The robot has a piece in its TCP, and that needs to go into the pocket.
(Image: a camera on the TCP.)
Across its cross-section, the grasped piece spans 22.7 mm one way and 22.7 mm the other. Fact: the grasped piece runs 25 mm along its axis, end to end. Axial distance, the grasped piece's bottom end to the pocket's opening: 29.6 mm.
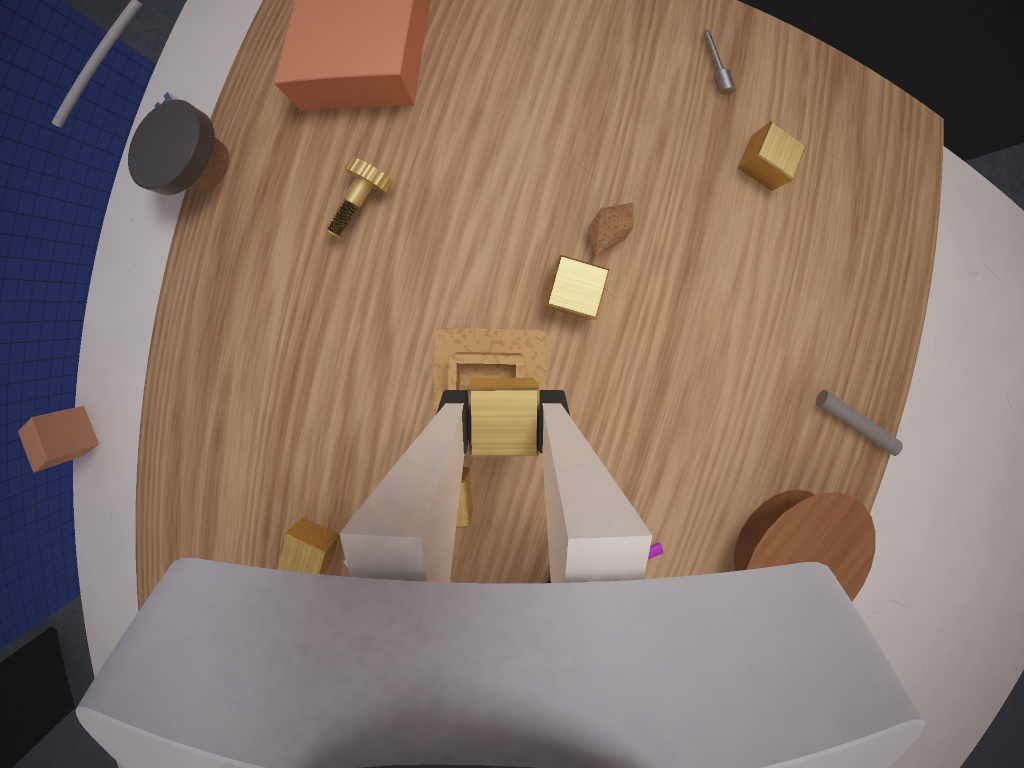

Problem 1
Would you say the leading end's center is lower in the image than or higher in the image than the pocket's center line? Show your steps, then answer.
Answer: Leading end at (502, 408), pocket at (485, 393)
Gap along the axis ≈ 29.6 mm
Pushed straight in, it lands at (503, 397)
Its miss has a component of 4.0 px toward the bottom of the picture
Scale that way ≈ 2.33 px/mm
Offset = 4.0 / 2.33 = 1.7 mm
=> lower
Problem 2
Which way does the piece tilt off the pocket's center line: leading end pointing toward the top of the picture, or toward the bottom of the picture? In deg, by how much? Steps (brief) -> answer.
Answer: Leading end at (502, 408)
20 mm back along its center line: (503, 419)
If it were straight, that would be at (501, 417)
The difference has a component of 2.1 px toward the bottom of the picture
At about 3.0 px/mm, that's 2.1 / 3.0 = 0.7 mm
Its tail end leans asin(0.7 / 20) = 2° that way, so its leading end points toward the top of the picture
=> up, 2°
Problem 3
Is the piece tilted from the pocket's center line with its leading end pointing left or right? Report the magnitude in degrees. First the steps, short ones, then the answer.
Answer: Leading end at (502, 408)
20 mm back along its center line: (503, 419)
If it were straight, that would be at (501, 417)
The difference has a component of 2.5 px right
At about 3.04 px/mm, that's 2.5 / 3.04 = 0.8 mm
Its tail end leans asin(0.8 / 20) = 2° that way, so its leading end points left
=> left, 2°
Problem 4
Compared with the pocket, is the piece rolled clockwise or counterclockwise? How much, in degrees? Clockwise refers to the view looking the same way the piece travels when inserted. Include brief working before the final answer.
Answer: Across its leading end, its midline runs from (474, 408) to (530, 408)
Matched to the pocket, that would run from (474, 407) to (530, 408)
So it's rolled about 1° counterclockwise
=> counterclockwise, 1°
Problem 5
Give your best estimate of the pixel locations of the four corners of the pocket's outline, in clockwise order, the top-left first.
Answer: (456, 363), (516, 364), (514, 423), (455, 421)
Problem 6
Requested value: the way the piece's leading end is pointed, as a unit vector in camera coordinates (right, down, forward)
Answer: [-0.04, -0.15, 0.99]
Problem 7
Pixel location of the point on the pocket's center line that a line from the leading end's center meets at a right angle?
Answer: (481, 403)
